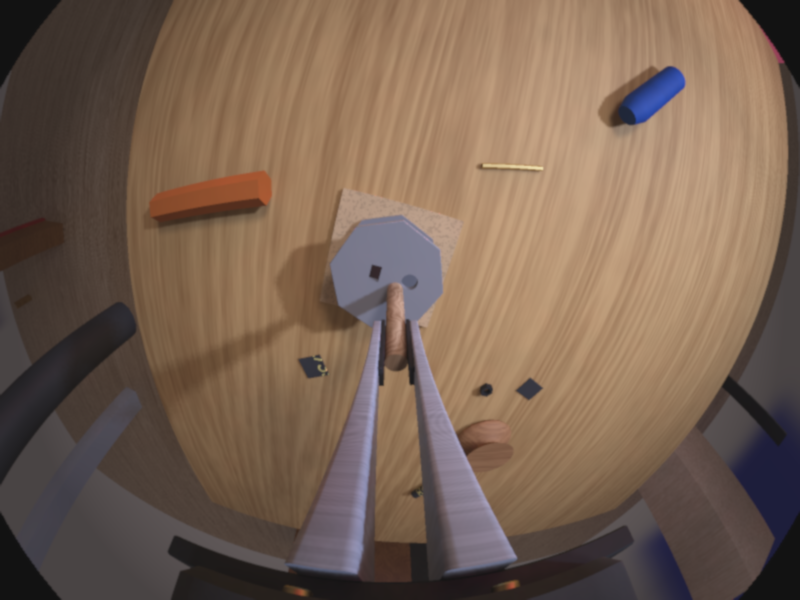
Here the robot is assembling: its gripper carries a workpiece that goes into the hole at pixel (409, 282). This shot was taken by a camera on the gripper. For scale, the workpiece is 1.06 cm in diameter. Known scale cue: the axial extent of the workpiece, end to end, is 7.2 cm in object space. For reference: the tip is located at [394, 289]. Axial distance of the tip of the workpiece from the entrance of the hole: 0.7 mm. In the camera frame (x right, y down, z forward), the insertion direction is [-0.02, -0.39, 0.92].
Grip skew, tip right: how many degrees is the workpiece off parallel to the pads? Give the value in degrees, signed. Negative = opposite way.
0
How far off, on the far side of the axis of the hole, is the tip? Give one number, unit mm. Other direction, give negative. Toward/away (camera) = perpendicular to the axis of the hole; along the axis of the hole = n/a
3.9
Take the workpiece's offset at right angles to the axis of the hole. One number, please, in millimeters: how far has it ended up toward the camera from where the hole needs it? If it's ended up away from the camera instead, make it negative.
-3.9 mm
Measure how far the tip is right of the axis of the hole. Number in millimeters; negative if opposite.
-10.2
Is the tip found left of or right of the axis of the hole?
left
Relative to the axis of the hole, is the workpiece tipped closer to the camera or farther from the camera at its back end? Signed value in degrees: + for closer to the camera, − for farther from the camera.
-6
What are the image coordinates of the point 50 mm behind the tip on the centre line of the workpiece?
[395, 334]
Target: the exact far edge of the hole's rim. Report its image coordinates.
[410, 290]
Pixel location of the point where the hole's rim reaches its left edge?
[401, 283]
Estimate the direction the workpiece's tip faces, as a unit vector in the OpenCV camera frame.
[-0.02, -0.49, 0.87]
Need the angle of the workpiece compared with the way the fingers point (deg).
6 degrees
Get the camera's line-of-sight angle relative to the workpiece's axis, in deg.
27 degrees
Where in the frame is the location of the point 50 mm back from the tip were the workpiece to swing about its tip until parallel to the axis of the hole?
[395, 325]
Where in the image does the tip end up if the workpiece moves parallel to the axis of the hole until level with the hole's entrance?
[394, 289]
